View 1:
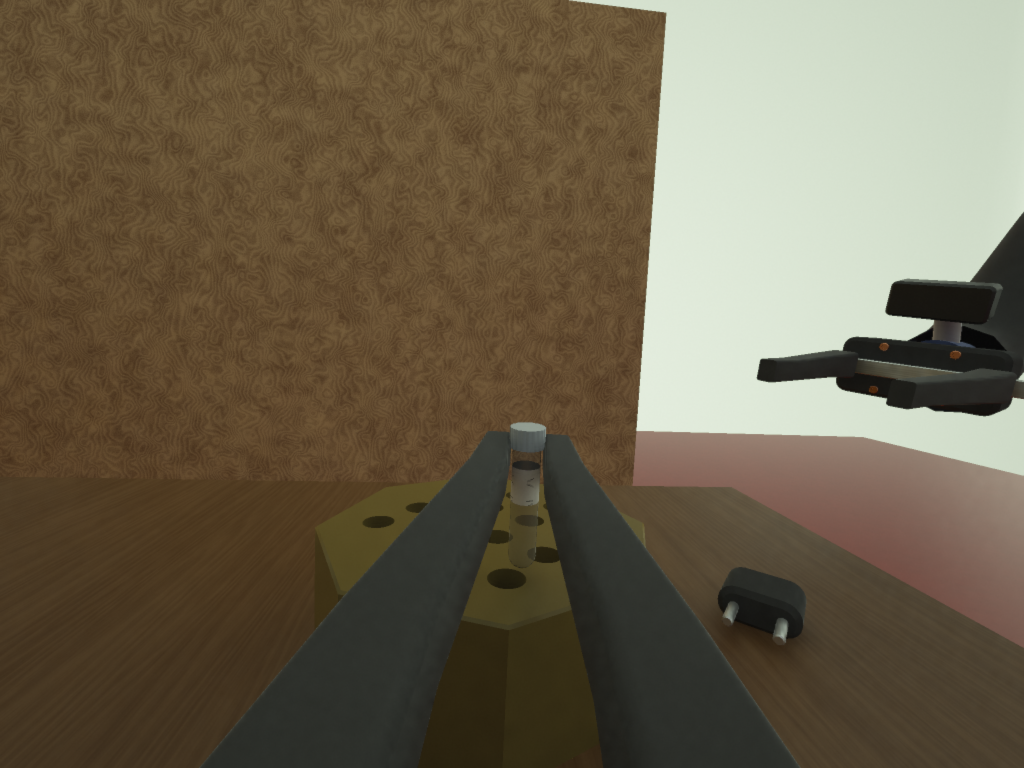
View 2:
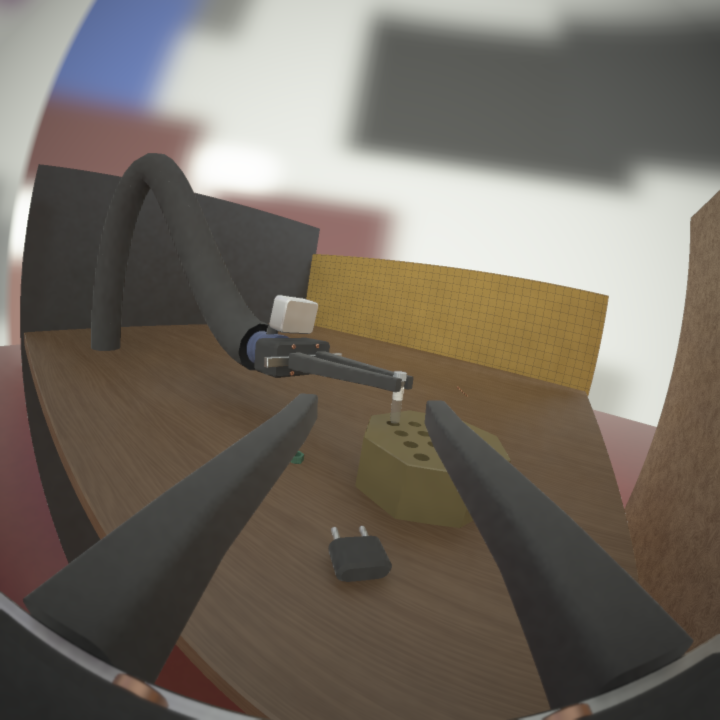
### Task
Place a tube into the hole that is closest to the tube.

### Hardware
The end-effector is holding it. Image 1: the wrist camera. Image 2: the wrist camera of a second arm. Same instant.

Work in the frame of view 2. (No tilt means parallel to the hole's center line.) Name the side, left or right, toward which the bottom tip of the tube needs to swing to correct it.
left
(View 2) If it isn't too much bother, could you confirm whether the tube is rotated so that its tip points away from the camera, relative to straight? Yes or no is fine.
No
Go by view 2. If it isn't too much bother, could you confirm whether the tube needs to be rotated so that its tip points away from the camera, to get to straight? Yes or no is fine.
Yes
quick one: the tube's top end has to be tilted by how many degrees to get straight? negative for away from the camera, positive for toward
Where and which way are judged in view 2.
+2°
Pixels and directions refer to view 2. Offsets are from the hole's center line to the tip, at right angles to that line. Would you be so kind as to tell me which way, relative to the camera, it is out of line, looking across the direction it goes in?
Toward the camera
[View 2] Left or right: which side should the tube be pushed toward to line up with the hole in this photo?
left
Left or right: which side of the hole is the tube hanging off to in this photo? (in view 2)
right
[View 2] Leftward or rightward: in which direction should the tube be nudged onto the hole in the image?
Leftward
